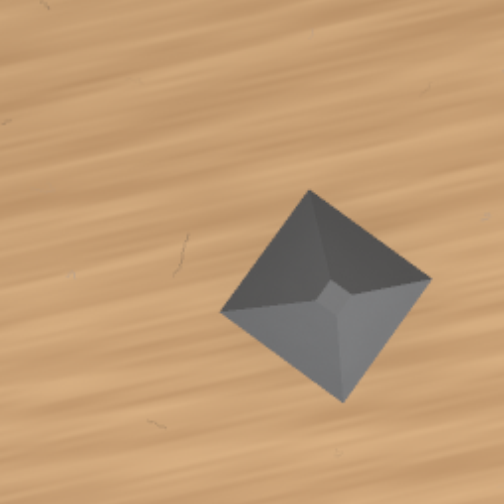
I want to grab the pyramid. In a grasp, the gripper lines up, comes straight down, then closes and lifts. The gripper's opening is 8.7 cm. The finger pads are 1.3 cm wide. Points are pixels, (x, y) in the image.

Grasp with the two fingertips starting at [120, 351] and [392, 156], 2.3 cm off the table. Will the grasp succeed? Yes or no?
No
